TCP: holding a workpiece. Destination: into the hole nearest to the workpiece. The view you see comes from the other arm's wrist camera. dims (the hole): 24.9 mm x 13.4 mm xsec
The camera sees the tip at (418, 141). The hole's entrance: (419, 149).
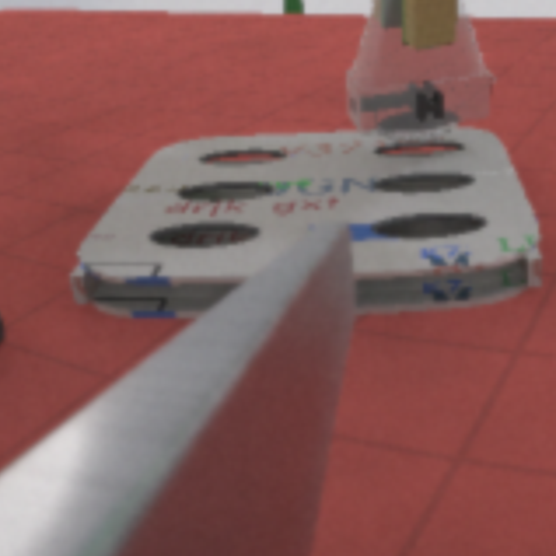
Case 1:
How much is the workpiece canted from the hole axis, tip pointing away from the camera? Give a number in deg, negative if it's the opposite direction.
+10
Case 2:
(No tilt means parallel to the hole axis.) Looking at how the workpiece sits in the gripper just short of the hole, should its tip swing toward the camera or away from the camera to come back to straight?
Its tip should swing 10° toward the camera.
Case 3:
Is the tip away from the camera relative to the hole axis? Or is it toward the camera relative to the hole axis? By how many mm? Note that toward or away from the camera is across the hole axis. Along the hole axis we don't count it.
Hard to tell from this view: somewhere between 10 mm toward and 4 mm away. I'd look again from closer, or from another side.
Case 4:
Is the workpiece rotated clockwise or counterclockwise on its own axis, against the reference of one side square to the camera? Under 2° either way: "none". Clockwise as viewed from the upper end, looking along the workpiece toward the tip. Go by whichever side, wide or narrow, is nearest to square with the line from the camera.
Counterclockwise
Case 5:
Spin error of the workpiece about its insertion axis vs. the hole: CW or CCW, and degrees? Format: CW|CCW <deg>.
CCW 16
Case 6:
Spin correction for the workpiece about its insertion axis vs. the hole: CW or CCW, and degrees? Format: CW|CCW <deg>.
CW 16
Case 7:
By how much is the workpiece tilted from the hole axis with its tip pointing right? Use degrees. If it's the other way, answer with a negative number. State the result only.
-2
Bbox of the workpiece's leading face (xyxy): [398, 135, 438, 146]
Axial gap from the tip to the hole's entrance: 3 mm
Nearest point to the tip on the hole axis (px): (418, 139)
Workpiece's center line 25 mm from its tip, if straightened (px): (414, 56)
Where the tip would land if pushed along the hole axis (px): (419, 151)
